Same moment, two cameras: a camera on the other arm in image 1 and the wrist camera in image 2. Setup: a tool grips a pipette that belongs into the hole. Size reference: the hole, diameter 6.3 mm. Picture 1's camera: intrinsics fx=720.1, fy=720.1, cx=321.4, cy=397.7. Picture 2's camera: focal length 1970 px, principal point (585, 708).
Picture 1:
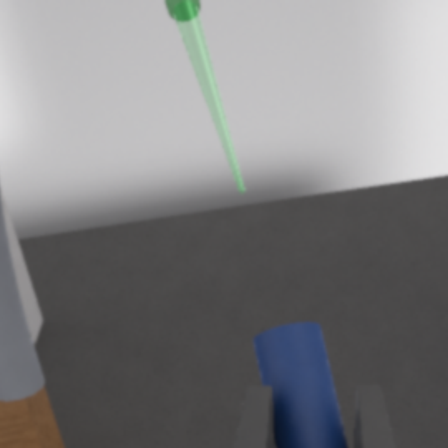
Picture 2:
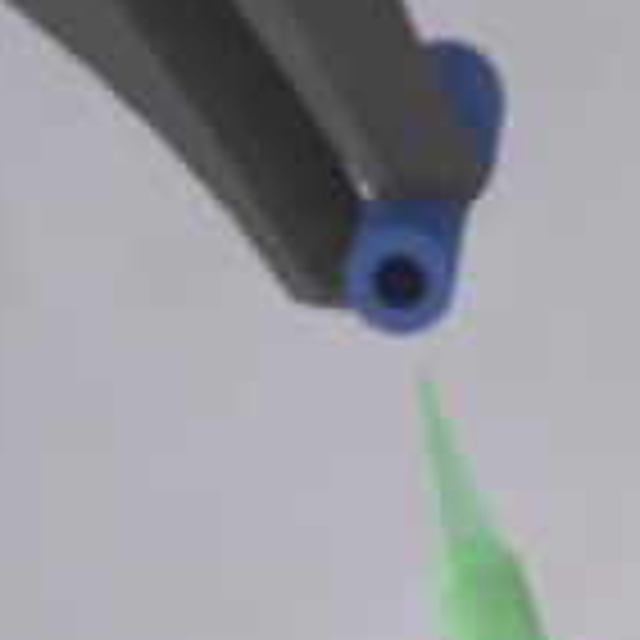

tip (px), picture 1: (242, 191)
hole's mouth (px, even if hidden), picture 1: (286, 333)
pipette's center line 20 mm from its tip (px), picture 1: (215, 107)
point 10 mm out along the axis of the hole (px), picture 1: (275, 280)
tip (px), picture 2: (421, 374)
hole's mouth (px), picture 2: (399, 282)
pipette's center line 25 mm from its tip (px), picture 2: (449, 475)
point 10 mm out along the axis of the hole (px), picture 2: (392, 311)
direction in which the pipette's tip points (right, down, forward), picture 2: [-0.17, -0.49, 0.85]
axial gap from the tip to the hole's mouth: 29.6 mm
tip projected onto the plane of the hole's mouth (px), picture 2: (439, 282)
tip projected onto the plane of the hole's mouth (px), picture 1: (275, 341)

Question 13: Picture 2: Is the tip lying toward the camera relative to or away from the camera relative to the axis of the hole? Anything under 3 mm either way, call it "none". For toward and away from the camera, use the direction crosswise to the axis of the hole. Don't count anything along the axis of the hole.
none

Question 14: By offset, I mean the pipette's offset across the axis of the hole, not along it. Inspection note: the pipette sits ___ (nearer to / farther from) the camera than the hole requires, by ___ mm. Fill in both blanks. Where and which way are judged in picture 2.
Nearer to, 1.1 mm

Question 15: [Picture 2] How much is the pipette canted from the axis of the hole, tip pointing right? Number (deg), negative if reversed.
-9

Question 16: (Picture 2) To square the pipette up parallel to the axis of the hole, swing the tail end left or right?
left
